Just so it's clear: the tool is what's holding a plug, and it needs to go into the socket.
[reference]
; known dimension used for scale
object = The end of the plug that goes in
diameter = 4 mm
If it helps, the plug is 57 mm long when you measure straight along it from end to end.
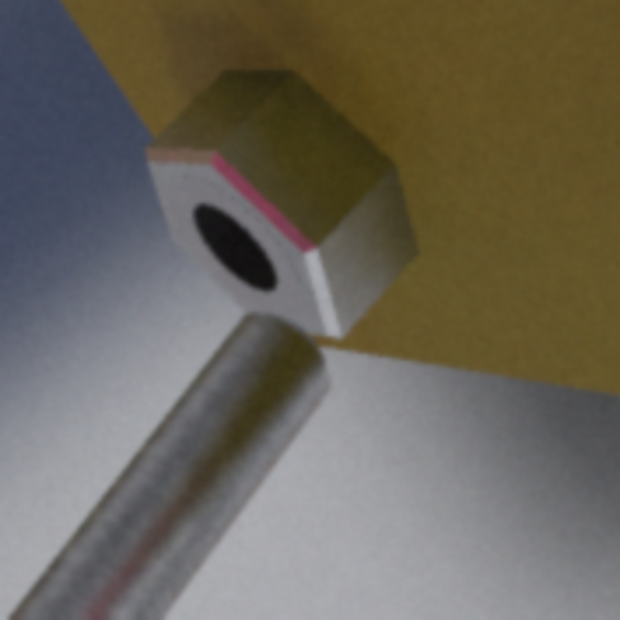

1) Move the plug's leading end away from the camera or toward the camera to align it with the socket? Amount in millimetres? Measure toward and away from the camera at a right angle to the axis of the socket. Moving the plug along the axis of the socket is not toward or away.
Away, 7.5 mm
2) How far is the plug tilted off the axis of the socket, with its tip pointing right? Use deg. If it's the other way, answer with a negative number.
-4
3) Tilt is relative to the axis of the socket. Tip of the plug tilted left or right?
Left
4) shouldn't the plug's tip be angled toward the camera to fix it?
yes
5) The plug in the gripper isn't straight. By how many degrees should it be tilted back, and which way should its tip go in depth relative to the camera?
8°, tip toward the camera
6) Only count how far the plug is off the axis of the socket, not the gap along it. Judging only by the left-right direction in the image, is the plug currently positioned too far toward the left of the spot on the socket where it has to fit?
No
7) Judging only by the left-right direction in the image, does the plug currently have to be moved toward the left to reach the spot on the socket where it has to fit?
Yes
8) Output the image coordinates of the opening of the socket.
(235, 247)
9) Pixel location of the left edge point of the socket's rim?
(195, 206)
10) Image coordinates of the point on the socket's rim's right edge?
(275, 288)
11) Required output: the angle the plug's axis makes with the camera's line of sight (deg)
59°
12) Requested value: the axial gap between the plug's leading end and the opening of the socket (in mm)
4.3 mm
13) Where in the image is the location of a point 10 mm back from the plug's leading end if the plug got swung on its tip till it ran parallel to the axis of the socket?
(117, 535)
